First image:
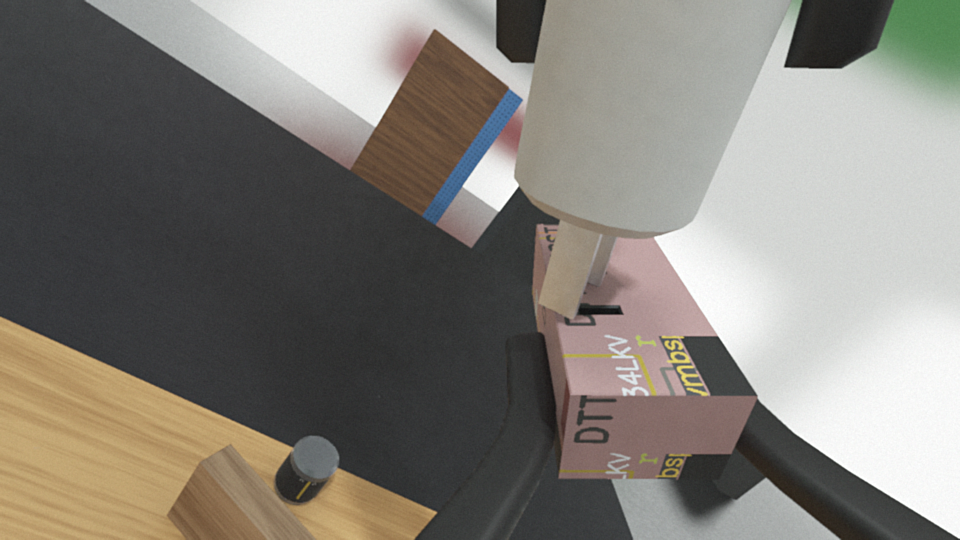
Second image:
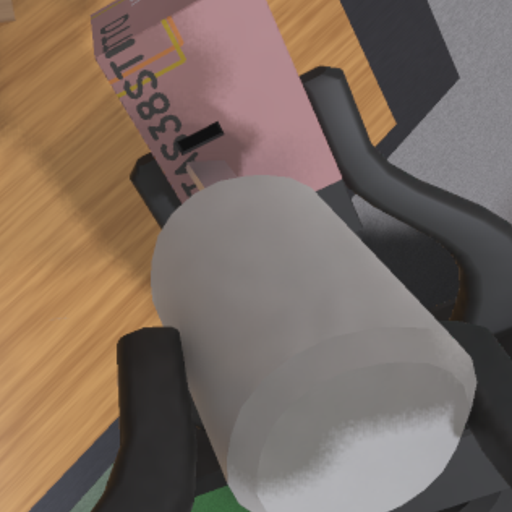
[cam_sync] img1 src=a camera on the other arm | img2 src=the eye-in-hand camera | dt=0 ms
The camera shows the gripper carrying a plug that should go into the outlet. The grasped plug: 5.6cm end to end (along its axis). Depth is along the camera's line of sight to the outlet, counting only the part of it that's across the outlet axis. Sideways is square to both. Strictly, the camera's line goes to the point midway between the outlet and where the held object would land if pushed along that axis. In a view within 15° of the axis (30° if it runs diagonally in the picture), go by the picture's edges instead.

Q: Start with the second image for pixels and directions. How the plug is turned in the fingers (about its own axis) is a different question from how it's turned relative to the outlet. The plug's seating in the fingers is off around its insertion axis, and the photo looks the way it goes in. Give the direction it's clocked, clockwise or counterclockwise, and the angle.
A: clockwise, 3°
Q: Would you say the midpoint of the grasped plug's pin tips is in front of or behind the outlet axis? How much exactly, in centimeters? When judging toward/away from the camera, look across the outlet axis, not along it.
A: Behind, 0.4 cm
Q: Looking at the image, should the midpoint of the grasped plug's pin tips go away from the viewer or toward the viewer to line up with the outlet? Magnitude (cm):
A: Toward, 0.4 cm
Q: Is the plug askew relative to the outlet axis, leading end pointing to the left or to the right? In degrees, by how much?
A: Left, 9 degrees
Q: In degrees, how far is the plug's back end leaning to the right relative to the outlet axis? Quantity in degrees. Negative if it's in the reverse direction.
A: 9
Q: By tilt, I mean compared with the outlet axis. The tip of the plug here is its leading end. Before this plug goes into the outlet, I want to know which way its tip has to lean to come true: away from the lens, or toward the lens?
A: Toward the lens
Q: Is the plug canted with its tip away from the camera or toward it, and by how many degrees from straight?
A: Tip away from the camera, 2°
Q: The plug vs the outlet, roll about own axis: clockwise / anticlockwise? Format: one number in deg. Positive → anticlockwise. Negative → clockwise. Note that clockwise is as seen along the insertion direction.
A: -32
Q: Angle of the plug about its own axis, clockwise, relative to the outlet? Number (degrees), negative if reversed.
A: 32
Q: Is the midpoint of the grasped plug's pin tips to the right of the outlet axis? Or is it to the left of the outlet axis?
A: Left
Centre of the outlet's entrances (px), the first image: [592, 288]
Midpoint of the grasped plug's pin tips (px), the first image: [571, 294]
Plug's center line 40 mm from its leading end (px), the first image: [648, 44]
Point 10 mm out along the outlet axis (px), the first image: [599, 241]
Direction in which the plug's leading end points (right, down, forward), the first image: [-0.14, 0.84, 0.53]
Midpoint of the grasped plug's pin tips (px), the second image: [200, 198]
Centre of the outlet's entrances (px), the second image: [215, 168]
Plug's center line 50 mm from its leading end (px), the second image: [333, 406]
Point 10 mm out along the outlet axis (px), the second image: [227, 200]
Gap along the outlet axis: 0.1 cm
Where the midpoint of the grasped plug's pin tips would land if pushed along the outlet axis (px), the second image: [199, 195]
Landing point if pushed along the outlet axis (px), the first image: [570, 299]
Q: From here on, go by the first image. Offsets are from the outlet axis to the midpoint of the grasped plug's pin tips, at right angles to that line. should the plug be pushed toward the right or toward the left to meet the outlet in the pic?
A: toward the right
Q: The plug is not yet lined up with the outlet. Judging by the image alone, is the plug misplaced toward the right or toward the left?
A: Toward the left
